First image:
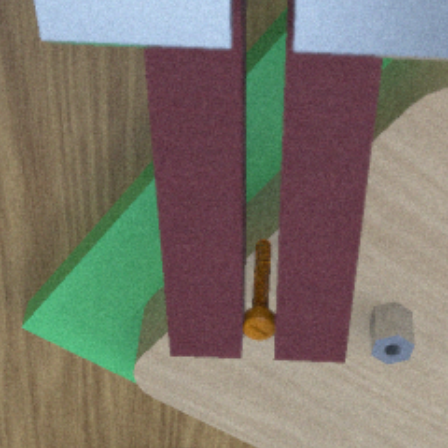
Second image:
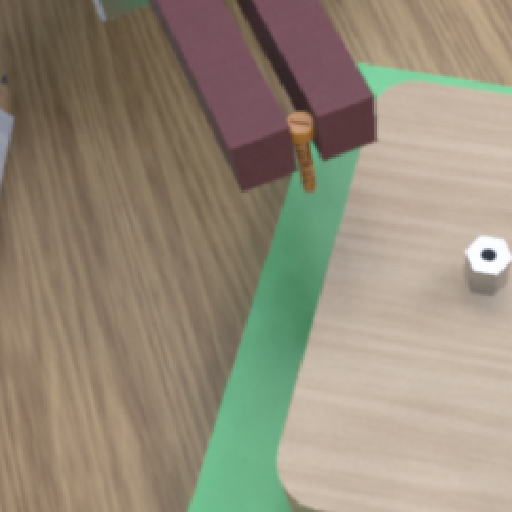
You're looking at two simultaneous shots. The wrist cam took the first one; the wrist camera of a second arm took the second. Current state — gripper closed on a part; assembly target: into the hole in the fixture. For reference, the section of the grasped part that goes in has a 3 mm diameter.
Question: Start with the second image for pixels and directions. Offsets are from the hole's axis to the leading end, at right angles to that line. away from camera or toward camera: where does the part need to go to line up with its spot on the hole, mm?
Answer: toward camera, 16.2 mm
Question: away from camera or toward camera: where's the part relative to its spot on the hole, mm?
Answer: away from camera, 16.2 mm
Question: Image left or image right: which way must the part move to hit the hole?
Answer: Image right
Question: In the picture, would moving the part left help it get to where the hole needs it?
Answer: No
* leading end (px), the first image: (263, 244)
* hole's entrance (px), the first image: (392, 350)
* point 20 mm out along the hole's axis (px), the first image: (397, 426)
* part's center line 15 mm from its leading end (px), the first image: (260, 303)
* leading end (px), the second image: (309, 187)
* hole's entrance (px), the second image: (488, 254)
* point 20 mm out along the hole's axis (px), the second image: (496, 200)
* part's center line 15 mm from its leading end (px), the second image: (302, 143)
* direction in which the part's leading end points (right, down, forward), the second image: [0.00, 0.45, 0.89]
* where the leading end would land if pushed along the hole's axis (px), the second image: (310, 193)
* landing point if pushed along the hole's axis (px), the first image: (264, 236)
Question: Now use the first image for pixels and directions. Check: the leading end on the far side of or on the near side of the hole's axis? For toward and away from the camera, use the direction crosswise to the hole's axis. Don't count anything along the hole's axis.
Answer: near side
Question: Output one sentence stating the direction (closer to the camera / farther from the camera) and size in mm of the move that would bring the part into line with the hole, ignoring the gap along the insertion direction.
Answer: Move it 32.5 mm farther from the camera.
